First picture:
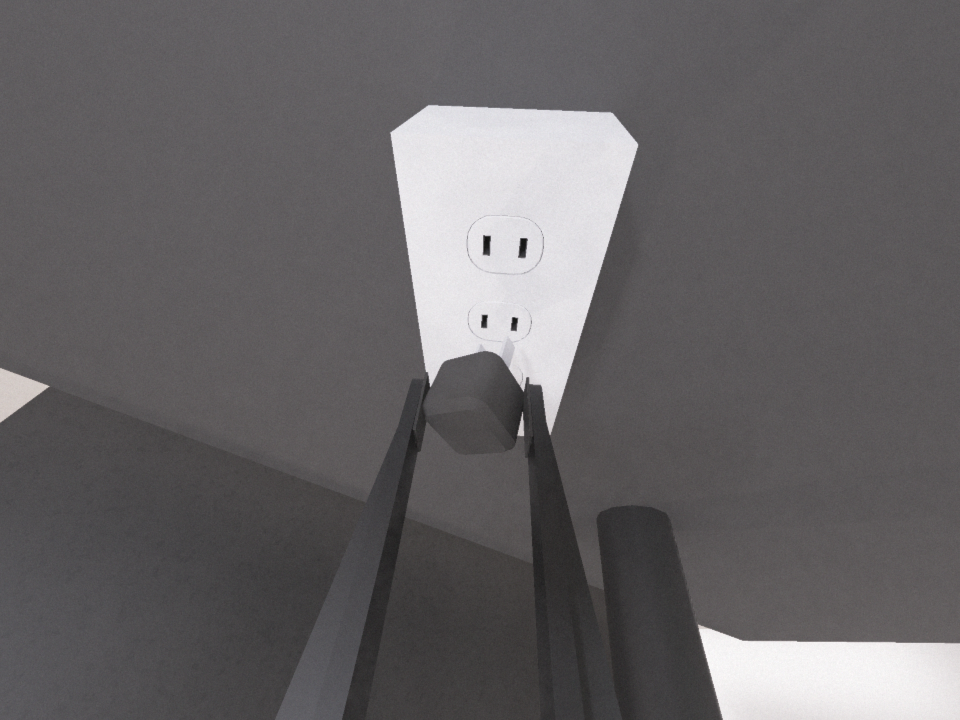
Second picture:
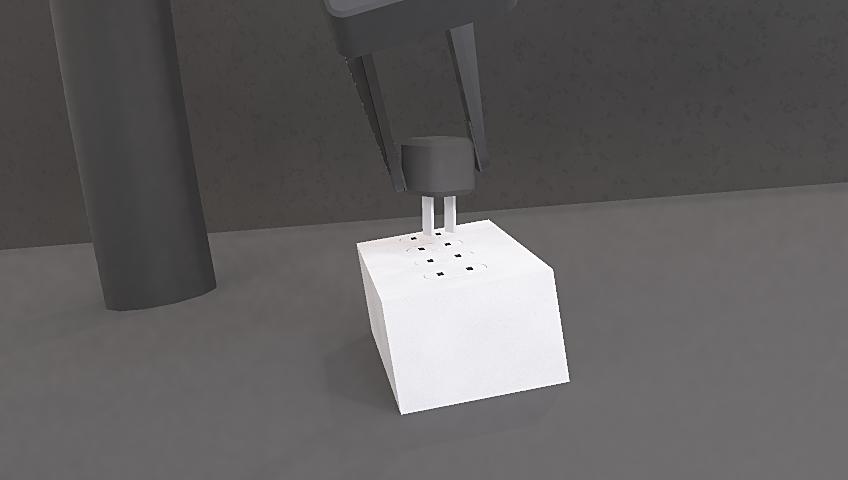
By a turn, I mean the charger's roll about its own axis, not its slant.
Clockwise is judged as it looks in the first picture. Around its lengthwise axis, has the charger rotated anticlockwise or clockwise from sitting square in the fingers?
Anticlockwise
